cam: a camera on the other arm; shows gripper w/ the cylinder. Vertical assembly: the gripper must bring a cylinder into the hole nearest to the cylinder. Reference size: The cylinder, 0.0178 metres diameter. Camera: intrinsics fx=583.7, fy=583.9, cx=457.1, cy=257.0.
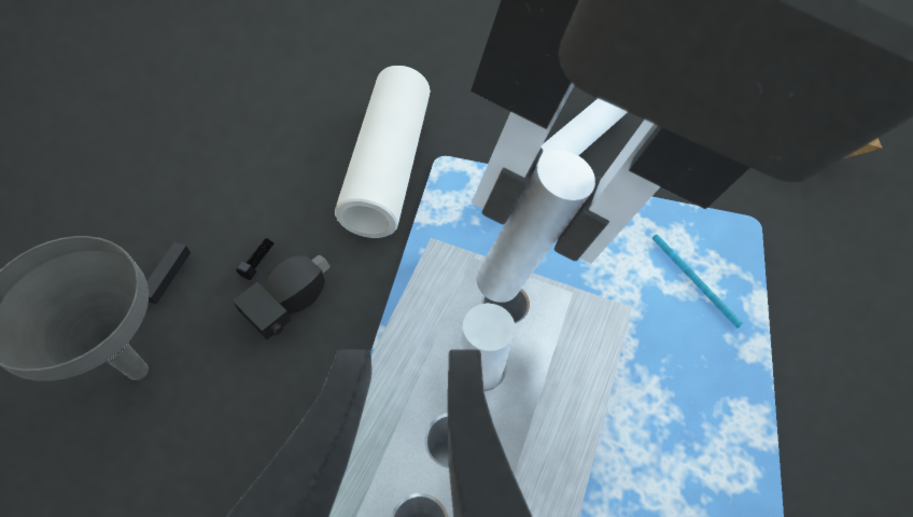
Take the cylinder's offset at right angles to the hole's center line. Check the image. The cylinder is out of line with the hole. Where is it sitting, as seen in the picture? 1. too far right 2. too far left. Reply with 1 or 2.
2
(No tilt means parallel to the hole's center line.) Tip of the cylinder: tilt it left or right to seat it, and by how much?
Right by 10.8°
